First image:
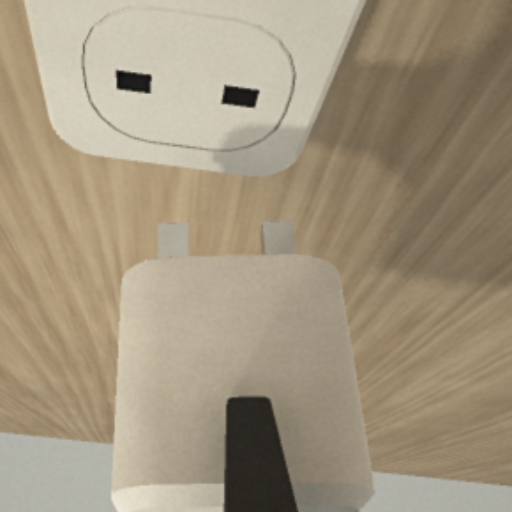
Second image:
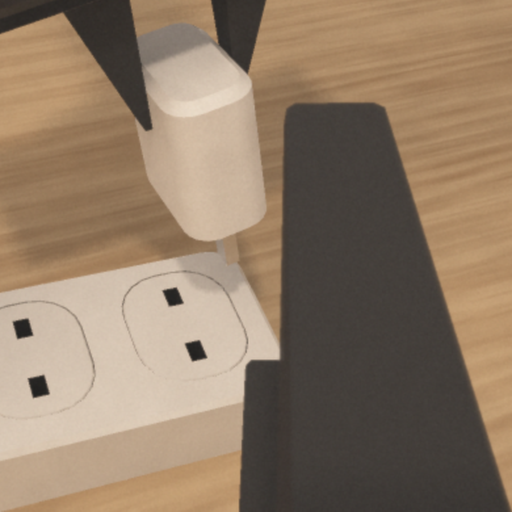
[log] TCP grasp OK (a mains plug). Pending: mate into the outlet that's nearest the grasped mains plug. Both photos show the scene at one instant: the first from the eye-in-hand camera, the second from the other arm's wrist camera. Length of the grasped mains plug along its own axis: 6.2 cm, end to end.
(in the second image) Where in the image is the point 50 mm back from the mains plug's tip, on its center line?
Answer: (189, 99)

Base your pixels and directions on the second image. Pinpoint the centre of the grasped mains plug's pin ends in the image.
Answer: (212, 236)

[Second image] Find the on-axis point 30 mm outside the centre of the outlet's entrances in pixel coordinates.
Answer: (190, 253)

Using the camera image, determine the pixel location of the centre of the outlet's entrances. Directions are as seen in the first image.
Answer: (187, 89)

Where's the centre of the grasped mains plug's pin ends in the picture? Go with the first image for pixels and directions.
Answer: (224, 226)

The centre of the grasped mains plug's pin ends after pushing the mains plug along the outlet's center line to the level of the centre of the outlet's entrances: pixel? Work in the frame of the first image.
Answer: (232, 136)

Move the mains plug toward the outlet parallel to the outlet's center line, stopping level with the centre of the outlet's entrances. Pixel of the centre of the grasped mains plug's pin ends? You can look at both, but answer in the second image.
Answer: (207, 288)

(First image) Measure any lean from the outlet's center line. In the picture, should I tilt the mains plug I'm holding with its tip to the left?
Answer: No

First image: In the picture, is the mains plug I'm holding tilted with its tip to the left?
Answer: Yes

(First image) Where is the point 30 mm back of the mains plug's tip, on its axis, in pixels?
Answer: (231, 348)

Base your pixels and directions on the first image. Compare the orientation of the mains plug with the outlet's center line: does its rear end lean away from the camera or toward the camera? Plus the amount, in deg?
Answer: toward, 9.9 degrees

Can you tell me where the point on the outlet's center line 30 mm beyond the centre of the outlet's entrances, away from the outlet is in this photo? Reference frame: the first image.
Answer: (171, 217)

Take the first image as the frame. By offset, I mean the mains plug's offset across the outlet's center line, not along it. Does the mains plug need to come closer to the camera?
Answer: Yes.

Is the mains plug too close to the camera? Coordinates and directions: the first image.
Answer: No.

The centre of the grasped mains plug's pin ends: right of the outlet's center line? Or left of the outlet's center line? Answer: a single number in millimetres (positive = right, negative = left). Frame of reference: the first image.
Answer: 11

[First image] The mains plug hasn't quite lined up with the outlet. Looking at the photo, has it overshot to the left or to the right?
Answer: It has overshot to the right.

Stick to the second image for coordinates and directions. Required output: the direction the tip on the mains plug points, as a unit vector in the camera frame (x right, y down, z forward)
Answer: [0.15, 0.75, 0.64]

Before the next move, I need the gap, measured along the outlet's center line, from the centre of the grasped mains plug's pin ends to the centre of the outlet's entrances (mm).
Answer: 23 mm

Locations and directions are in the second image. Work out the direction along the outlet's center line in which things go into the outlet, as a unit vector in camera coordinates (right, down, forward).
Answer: [-0.05, 0.74, 0.67]

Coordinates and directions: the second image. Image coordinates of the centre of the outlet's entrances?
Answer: (184, 323)

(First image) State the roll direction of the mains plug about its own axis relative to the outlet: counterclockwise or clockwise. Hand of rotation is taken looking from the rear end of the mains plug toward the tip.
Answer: counterclockwise
